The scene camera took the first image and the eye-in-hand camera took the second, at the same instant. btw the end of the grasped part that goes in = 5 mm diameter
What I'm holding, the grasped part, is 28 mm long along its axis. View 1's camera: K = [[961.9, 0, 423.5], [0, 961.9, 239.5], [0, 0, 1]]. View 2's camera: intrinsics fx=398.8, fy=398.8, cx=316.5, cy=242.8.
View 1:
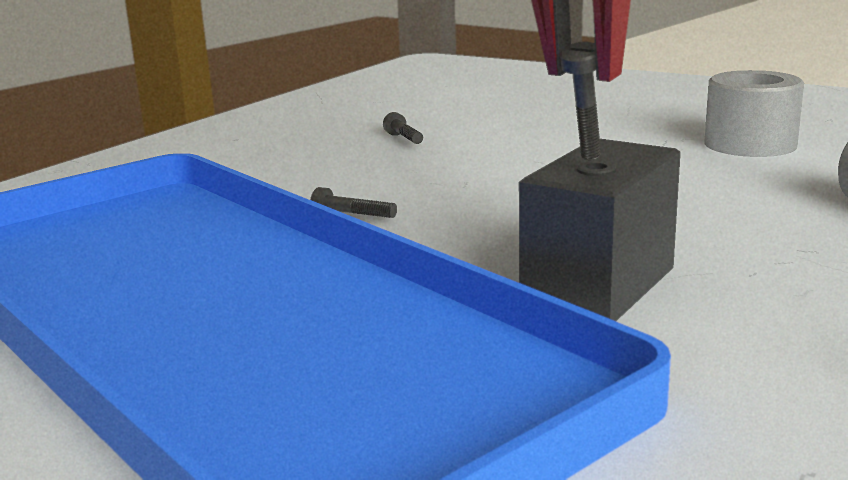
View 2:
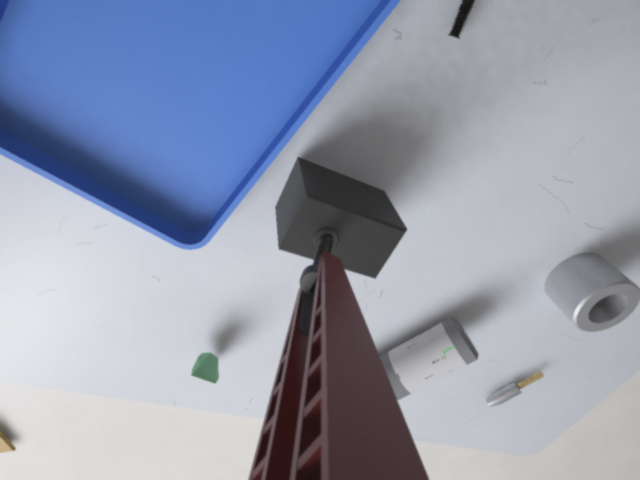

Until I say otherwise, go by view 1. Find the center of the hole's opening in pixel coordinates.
[596, 166]
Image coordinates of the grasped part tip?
[591, 155]
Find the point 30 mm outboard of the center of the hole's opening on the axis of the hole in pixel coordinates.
[599, 43]
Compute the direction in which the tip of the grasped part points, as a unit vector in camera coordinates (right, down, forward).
[0.19, 0.80, 0.57]
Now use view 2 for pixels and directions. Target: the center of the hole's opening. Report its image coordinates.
[326, 240]
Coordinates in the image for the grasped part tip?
[326, 241]
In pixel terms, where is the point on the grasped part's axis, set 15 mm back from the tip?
[320, 262]
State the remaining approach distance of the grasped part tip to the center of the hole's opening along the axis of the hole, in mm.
2.8 mm
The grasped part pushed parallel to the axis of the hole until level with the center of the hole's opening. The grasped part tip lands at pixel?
[325, 237]
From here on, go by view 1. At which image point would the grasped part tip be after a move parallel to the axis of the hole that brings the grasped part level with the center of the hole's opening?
[590, 166]
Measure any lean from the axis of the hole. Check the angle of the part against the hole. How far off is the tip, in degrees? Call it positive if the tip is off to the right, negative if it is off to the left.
+6.1°
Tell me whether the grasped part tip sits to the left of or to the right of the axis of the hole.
Left
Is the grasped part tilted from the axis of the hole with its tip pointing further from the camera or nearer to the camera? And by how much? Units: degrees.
15.2° further
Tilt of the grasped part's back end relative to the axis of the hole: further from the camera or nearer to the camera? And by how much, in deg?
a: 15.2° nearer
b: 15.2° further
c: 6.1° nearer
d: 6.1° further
a
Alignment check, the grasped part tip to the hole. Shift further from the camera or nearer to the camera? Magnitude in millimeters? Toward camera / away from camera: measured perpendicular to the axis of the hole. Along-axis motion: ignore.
0.5 mm further
